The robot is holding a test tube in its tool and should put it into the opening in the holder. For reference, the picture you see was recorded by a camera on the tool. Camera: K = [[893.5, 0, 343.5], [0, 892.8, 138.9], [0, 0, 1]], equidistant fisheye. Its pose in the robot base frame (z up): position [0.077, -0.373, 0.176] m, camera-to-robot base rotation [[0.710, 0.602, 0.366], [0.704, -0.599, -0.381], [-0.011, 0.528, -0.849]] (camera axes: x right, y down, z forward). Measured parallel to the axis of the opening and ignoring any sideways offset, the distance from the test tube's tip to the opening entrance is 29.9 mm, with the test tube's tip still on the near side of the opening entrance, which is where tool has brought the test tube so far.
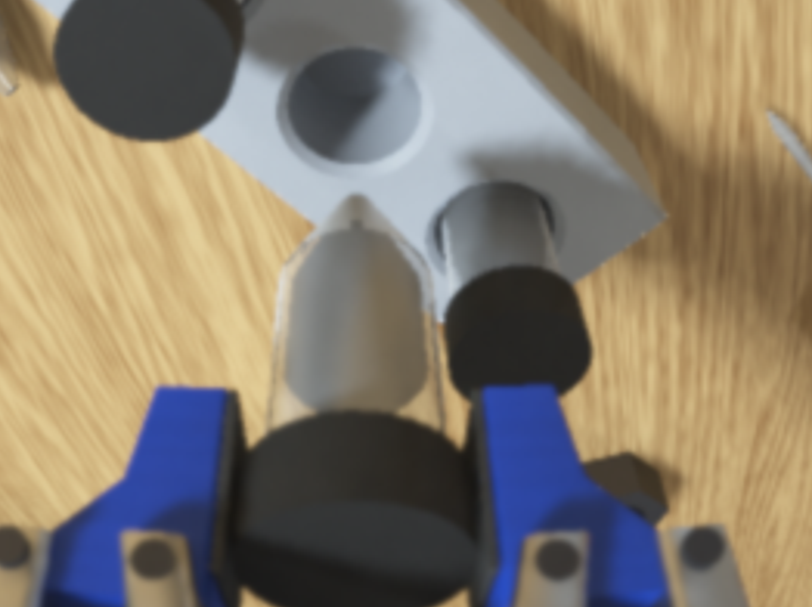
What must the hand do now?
It's lined up and straight, so push it straight in.

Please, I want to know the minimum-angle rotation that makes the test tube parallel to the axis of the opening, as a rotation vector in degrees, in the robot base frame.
[0, 0, 0]

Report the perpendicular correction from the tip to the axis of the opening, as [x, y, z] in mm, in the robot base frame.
[-0.1, -0.3, 0.0]

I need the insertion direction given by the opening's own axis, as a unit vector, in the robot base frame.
[0.00, 0.00, -1.00]

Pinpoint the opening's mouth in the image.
[354, 113]

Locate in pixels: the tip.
[356, 207]

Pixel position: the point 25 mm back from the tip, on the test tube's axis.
[356, 314]

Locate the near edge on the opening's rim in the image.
[354, 52]

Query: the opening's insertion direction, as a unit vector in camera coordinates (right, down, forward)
[0.01, -0.53, 0.85]

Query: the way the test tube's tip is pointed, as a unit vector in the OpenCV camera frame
[0.01, -0.53, 0.85]

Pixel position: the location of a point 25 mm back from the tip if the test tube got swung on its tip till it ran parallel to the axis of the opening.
[356, 314]

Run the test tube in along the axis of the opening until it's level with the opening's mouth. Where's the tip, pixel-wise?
[356, 113]
